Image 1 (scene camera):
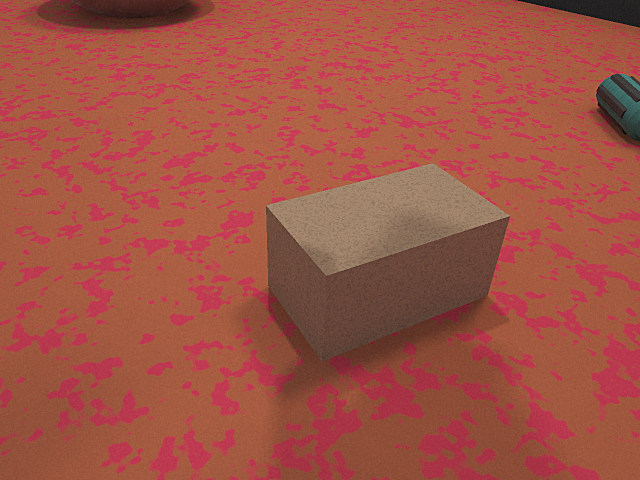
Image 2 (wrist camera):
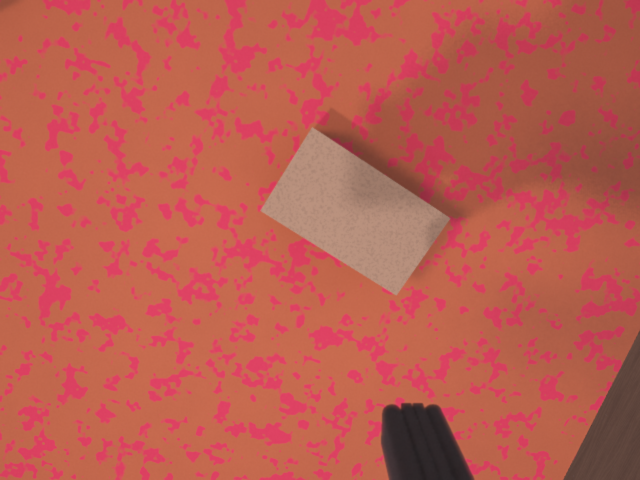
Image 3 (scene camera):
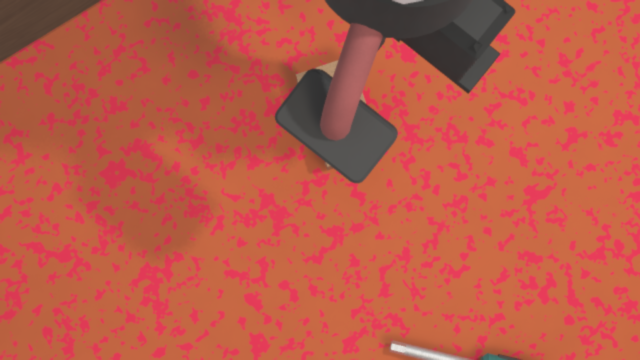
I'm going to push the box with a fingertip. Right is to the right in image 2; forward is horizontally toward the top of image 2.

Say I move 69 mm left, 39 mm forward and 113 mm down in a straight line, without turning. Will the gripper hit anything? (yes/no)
no
